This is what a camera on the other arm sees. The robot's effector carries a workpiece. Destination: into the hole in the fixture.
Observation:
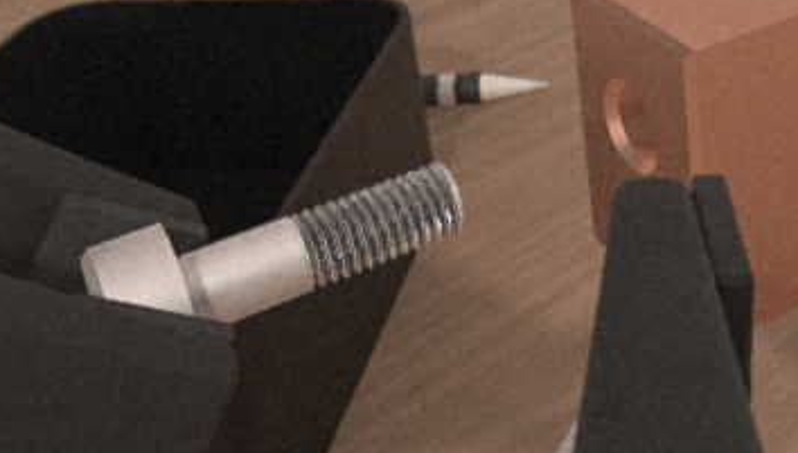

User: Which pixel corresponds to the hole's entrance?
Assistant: (629, 126)
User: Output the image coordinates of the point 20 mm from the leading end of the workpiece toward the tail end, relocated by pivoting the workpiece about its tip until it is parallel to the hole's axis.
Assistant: (268, 265)
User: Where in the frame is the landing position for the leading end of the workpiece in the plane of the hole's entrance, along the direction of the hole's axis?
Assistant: (634, 125)
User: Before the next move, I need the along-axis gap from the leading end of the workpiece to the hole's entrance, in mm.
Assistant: 23.3
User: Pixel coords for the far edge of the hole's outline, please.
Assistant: (614, 132)
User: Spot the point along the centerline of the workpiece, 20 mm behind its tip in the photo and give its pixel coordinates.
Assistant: (268, 265)
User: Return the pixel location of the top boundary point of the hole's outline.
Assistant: (615, 89)
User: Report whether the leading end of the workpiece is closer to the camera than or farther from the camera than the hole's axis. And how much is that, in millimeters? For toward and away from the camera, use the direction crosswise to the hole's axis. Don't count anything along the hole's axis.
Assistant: 1.5 mm closer
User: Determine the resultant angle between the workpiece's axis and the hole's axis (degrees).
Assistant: 0.0
